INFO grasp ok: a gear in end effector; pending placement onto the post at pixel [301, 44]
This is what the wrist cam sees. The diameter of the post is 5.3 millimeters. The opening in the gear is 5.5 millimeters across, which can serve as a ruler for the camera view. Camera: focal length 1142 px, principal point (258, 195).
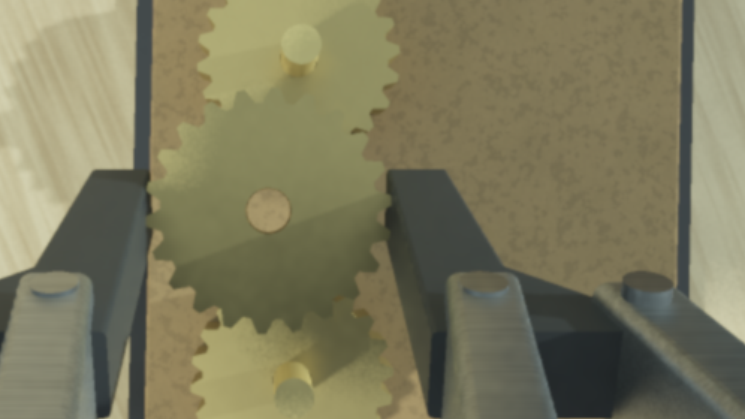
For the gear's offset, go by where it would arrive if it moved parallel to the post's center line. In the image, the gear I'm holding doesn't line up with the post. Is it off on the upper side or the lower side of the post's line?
lower
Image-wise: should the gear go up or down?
Up
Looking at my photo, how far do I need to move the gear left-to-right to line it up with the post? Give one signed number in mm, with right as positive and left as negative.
+4 mm
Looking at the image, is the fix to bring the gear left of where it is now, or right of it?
The fix is to bring it right.
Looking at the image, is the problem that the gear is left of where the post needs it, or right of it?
It's left of it.
